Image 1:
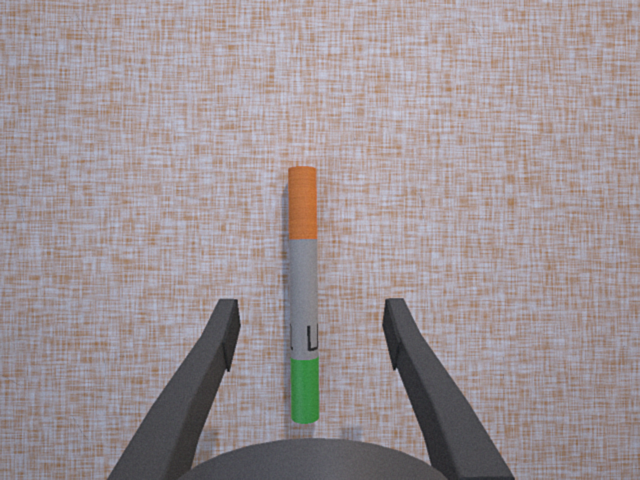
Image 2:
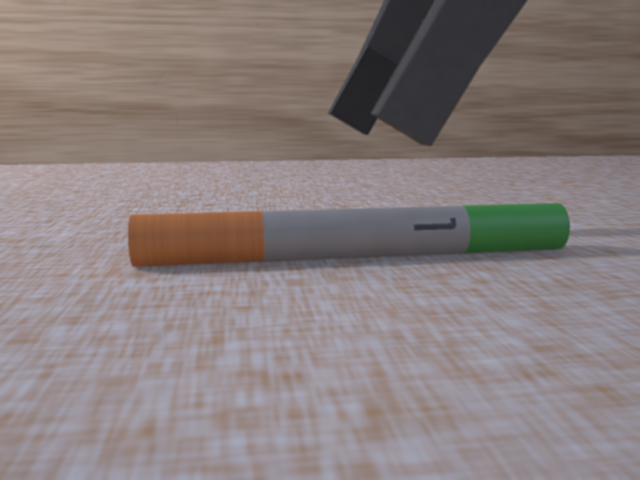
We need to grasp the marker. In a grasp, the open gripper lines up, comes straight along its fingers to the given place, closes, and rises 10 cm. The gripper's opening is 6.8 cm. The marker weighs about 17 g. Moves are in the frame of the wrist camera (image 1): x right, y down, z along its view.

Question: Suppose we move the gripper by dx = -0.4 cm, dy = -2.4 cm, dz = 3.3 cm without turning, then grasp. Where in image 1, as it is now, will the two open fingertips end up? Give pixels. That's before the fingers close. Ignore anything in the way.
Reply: (245, 258) and (366, 258)

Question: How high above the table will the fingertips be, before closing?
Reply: 0.9 cm

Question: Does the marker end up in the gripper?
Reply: Yes
